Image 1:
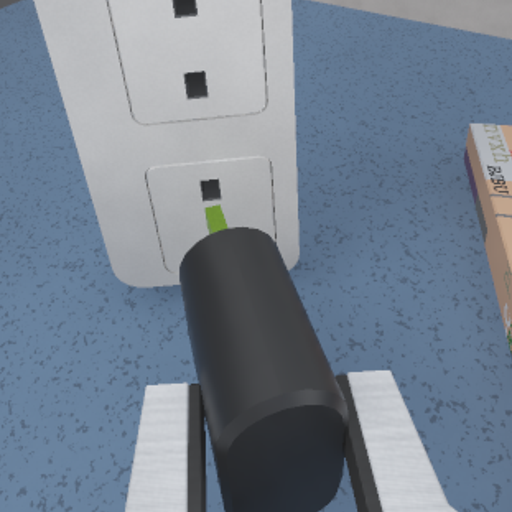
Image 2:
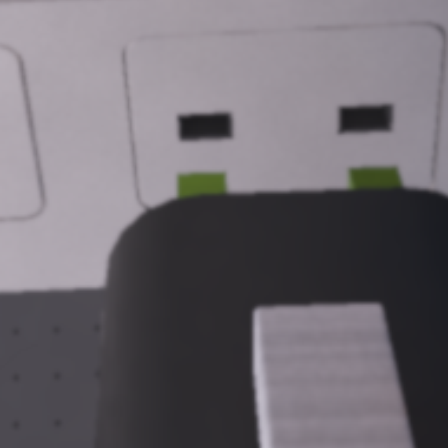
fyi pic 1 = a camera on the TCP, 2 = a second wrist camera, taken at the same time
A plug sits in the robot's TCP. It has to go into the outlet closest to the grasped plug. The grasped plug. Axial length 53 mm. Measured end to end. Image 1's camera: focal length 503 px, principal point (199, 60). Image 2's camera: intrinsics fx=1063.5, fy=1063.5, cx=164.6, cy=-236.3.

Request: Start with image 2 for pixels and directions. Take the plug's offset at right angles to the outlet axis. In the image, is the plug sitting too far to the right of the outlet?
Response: No

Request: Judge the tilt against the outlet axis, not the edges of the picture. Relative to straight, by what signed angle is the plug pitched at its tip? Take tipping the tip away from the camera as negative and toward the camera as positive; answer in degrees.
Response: -11°
